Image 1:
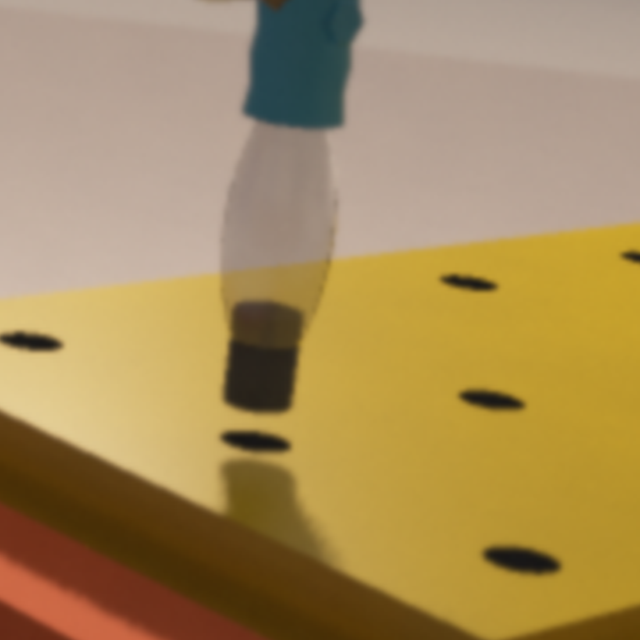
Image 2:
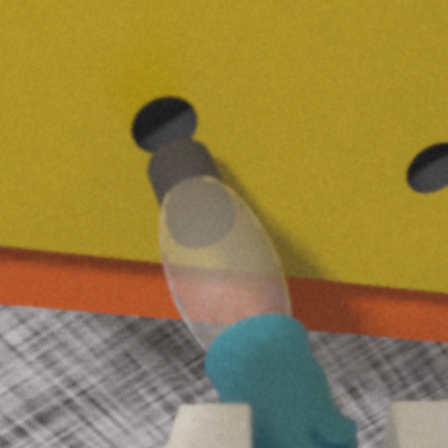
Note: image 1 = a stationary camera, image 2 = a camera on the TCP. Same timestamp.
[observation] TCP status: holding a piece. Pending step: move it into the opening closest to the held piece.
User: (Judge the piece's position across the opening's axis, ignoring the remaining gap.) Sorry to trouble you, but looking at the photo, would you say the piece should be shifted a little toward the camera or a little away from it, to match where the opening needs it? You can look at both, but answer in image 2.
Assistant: toward
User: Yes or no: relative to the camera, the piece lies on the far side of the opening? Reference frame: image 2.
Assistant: Yes
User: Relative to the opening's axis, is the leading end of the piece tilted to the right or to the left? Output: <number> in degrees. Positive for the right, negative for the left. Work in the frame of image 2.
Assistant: 0
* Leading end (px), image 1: (256, 403)
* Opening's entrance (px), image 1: (255, 441)
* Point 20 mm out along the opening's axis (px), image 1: (287, 205)
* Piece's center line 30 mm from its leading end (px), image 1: (302, 41)
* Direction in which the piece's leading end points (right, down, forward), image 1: [-0.11, 0.97, 0.21]
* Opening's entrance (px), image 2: (164, 125)
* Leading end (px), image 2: (178, 164)
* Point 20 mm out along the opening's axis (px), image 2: (228, 275)
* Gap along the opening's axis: 4 mm
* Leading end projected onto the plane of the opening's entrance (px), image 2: (168, 139)
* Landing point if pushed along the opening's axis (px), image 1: (251, 446)
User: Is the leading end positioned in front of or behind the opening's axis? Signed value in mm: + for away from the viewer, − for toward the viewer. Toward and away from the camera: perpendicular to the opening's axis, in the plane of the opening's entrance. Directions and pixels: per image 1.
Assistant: -2
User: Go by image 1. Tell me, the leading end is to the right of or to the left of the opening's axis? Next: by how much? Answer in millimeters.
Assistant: 0 mm
